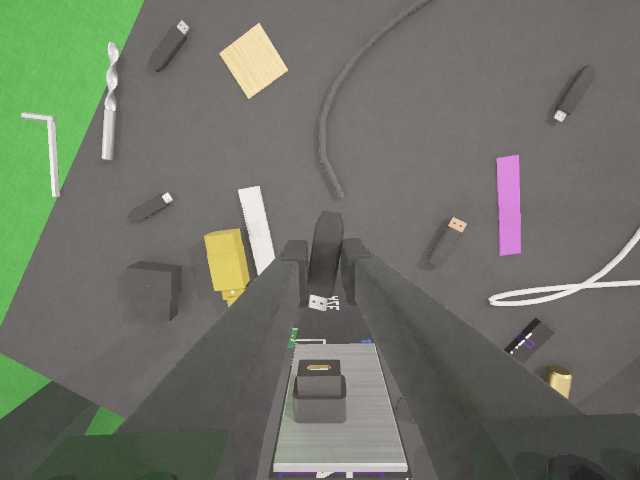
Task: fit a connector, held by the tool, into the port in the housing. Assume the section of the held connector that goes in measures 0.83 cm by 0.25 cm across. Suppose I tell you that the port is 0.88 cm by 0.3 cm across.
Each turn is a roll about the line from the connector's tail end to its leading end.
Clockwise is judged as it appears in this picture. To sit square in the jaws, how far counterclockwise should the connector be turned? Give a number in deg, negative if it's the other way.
+16
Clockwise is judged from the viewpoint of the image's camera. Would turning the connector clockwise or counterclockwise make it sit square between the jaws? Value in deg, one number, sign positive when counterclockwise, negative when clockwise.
+16
